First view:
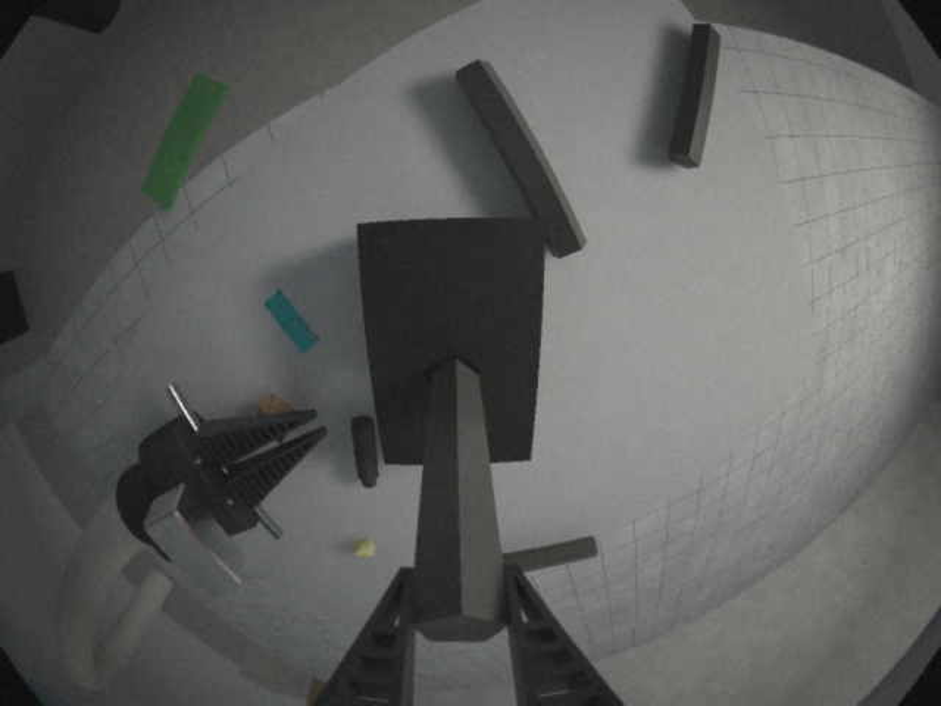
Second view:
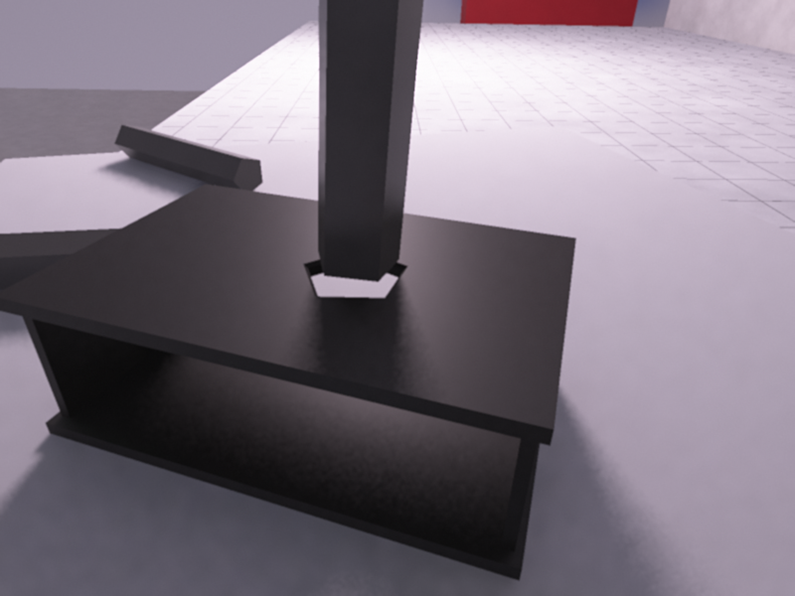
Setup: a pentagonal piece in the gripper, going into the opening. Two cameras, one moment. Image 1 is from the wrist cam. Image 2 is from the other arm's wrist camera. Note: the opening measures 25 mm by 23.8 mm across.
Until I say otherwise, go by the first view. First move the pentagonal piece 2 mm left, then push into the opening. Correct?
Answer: No. Swing the pentagonal piece's rear end 4 degrees closer to the camera, pivoting on its leading end. Twist it 4 degrees counterclockwise, as seen from its rear end. Then make that move, and guide it straight in.
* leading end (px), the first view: (455, 380)
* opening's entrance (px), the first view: (451, 378)
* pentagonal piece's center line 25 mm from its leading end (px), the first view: (455, 410)
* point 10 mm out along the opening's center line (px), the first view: (451, 388)
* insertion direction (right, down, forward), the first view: [-0.05, -0.36, 0.93]
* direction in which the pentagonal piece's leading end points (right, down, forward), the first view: [-0.04, -0.42, 0.91]
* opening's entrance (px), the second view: (354, 273)
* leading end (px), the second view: (356, 261)
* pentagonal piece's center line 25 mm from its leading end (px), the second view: (361, 165)
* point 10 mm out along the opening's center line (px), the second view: (353, 237)
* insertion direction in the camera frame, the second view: [-0.02, 0.86, 0.51]
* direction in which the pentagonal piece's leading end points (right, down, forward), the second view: [-0.08, 0.84, 0.53]
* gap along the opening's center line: 2 mm
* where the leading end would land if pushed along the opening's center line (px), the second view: (356, 269)
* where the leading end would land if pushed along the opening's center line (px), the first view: (455, 378)
